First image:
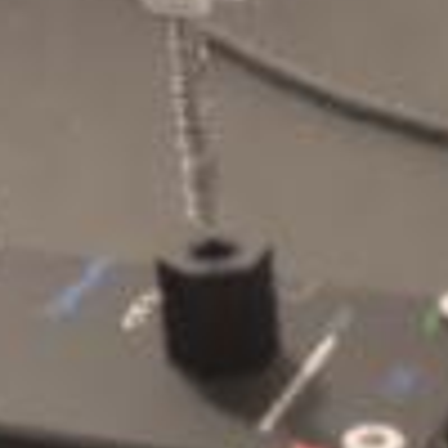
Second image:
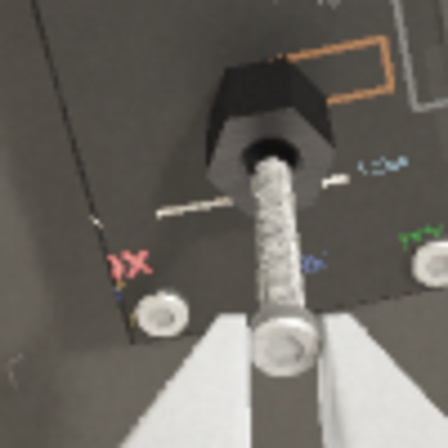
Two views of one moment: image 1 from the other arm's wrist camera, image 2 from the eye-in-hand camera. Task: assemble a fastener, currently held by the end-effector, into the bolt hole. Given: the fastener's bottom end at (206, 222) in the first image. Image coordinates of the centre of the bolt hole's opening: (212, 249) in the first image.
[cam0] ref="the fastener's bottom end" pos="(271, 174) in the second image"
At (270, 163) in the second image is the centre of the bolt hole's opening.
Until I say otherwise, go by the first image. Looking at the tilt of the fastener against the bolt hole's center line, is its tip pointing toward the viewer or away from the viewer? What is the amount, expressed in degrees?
0 degrees
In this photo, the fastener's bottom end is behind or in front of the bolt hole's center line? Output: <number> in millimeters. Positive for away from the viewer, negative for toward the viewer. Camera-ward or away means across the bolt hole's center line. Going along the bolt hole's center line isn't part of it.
+0.3
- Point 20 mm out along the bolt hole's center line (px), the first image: (196, 92)
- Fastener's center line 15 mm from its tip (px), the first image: (194, 104)
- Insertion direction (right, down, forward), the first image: [0.12, 0.98, 0.18]
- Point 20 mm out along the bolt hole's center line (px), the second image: (278, 263)
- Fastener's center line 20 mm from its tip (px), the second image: (279, 278)
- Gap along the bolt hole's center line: 3.4 mm
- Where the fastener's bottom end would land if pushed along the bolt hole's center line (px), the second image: (270, 159)
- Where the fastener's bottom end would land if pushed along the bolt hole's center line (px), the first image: (209, 248)
